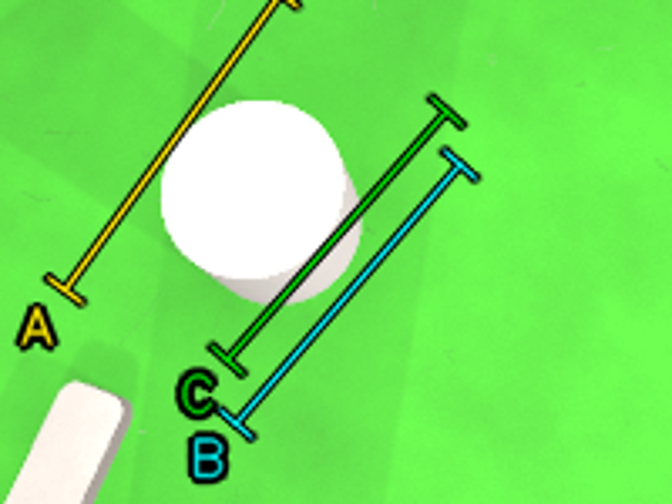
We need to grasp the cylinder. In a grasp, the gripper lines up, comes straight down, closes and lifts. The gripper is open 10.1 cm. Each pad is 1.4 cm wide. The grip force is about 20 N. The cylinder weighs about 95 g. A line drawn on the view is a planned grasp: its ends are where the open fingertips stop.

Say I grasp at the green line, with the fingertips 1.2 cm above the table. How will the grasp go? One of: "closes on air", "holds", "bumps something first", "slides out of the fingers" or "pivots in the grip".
holds
